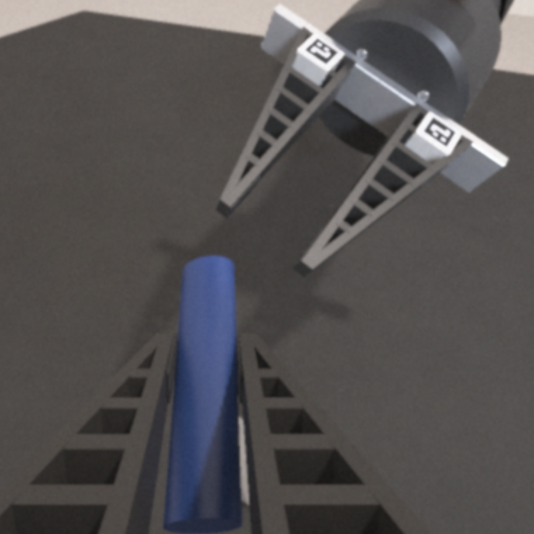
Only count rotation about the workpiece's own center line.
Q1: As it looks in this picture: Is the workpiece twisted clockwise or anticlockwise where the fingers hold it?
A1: anticlockwise

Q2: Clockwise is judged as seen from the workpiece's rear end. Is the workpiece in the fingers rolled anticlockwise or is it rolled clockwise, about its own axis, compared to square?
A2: anticlockwise

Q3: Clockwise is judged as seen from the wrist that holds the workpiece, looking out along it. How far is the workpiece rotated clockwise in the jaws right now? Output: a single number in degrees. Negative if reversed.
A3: -17

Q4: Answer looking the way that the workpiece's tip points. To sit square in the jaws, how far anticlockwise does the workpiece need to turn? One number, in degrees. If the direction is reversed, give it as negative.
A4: -17
